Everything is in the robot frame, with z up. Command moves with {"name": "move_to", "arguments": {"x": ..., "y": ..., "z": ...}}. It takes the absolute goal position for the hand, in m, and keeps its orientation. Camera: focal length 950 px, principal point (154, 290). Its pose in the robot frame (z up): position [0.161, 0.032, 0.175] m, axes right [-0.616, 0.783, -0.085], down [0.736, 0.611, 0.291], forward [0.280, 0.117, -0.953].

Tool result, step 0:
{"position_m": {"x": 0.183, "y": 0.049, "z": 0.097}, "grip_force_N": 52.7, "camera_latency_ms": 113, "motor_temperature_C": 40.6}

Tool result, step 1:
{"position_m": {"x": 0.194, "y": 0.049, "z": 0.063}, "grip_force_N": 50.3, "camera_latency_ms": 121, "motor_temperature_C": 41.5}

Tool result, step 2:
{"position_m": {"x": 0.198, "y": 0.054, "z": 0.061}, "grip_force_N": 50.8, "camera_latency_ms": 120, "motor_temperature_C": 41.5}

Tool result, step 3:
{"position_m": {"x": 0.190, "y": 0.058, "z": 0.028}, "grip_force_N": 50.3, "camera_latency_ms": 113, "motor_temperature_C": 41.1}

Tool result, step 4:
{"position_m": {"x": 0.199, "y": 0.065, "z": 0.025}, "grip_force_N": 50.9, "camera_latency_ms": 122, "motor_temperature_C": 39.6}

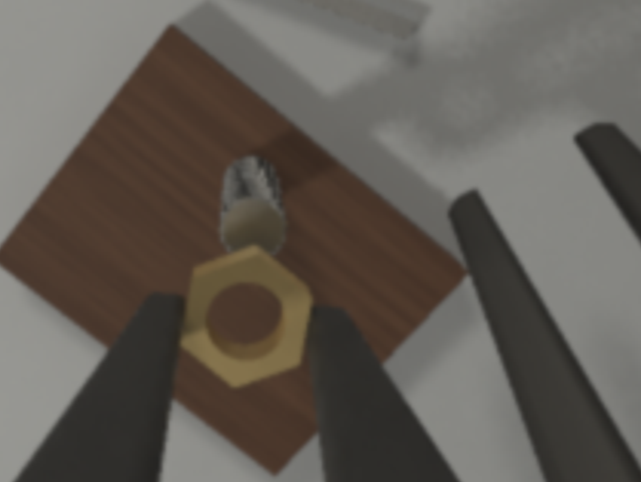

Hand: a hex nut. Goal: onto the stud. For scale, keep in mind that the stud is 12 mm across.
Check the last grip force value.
50.9 N

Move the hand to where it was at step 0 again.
{"name": "move_to", "arguments": {"x": 0.183, "y": 0.049, "z": 0.097}}

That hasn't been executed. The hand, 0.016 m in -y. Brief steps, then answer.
Now at {"x": 0.199, "y": 0.065, "z": 0.025}
Move by {"x": 0.000, "y": -0.016, "z": 0.000}
x: 0.199 + 0.000 = 0.199
y: 0.065 - 0.016 = 0.049
z: 0.025 + 0.000 = 0.025
Final answer: {"name": "move_to", "arguments": {"x": 0.199, "y": 0.049, "z": 0.025}}
